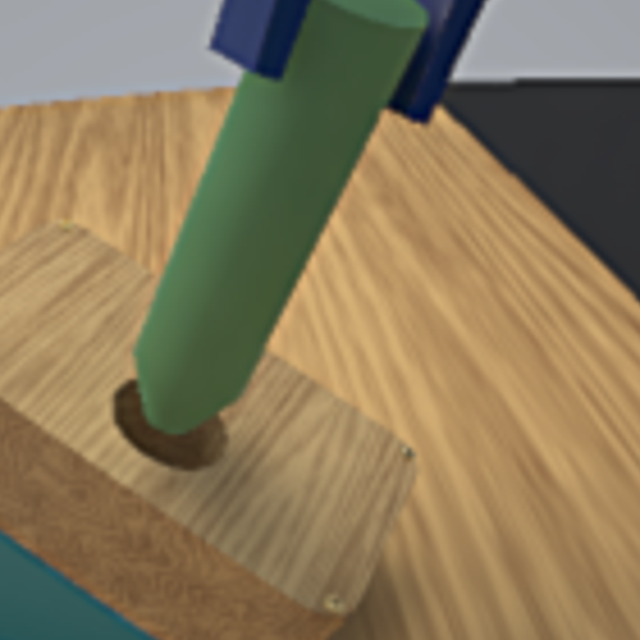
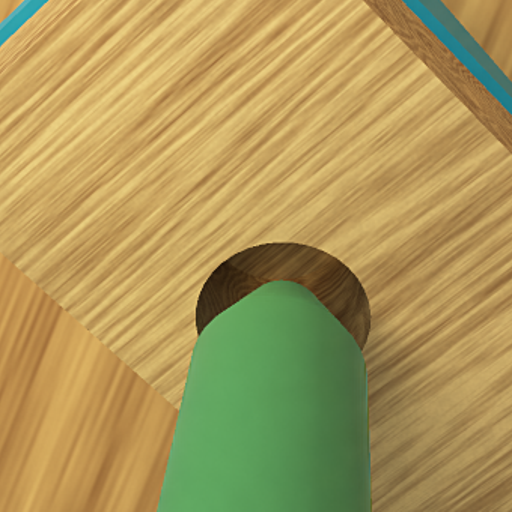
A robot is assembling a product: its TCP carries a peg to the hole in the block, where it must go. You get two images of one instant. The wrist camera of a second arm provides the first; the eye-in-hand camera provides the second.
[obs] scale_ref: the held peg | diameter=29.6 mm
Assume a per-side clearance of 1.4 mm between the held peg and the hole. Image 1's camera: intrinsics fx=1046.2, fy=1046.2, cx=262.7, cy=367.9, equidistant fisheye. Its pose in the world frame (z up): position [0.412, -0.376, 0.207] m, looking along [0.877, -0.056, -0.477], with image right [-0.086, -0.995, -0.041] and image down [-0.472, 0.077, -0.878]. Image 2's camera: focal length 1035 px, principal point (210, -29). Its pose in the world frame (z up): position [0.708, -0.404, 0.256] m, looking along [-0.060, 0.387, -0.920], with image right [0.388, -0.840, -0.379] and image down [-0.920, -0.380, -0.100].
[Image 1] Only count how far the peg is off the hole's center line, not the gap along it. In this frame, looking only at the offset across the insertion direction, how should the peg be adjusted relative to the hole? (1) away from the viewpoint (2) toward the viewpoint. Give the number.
2
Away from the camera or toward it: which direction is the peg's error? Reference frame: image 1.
Away from the camera.
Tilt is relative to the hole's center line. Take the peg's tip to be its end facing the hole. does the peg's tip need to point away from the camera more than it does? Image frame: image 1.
no
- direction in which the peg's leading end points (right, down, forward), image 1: [-0.35, 0.70, 0.62]
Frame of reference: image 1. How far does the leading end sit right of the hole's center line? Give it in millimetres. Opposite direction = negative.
-1
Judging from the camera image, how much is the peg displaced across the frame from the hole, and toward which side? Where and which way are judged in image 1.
1 mm toward the left
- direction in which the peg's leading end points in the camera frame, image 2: [0.12, -0.27, 0.95]
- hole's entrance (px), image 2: (282, 319)
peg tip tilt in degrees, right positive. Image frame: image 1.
4
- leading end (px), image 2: (283, 313)
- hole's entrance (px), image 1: (170, 421)
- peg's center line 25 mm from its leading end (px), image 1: (200, 344)
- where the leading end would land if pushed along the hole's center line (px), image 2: (283, 310)
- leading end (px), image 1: (169, 414)
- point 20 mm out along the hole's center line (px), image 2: (285, 392)
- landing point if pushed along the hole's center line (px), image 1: (168, 416)
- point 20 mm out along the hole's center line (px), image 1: (200, 367)
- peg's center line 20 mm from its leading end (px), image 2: (277, 384)
